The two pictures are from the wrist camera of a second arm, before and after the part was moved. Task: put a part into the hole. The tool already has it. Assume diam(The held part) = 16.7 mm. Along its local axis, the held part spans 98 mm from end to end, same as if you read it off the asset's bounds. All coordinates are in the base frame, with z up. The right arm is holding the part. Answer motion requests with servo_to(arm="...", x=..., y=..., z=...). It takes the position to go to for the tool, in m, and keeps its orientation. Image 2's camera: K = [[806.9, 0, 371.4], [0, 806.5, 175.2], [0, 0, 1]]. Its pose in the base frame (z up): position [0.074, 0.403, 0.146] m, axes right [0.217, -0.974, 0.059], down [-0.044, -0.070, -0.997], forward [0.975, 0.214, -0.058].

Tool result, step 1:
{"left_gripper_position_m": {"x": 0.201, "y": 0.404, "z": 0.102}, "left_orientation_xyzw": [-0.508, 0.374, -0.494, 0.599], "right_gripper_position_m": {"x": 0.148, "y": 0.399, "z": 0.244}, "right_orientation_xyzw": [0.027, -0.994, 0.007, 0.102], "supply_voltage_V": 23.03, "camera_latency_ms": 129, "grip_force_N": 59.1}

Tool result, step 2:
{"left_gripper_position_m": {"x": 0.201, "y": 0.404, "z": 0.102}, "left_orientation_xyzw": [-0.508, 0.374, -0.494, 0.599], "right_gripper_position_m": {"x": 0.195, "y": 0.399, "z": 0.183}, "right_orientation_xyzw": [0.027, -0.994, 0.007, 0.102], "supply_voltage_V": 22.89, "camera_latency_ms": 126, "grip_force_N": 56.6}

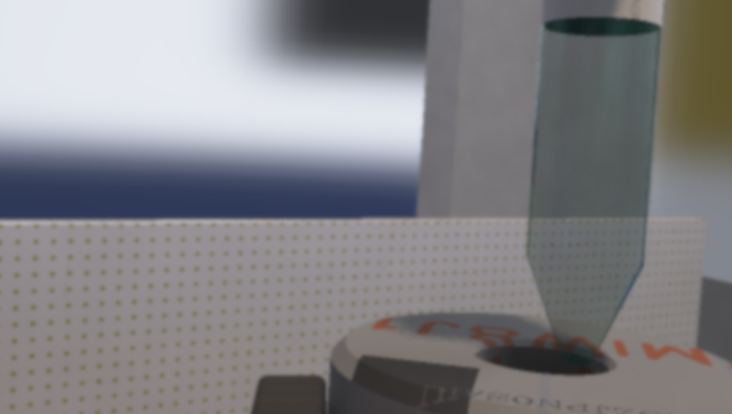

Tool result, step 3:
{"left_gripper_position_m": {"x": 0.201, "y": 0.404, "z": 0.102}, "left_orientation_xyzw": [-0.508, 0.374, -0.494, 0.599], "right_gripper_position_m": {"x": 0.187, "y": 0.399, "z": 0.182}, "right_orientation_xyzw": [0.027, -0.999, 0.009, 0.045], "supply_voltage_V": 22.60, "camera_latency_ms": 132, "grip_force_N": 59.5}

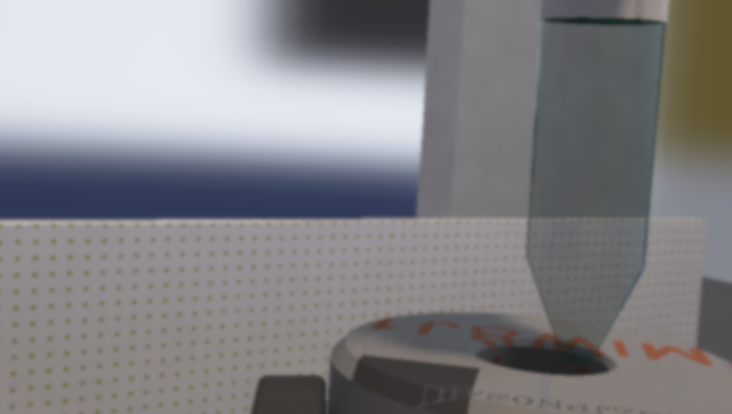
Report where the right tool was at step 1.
{"x": 0.148, "y": 0.399, "z": 0.244}
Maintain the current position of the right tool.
servo_to(arm="right", x=0.187, y=0.399, z=0.182)
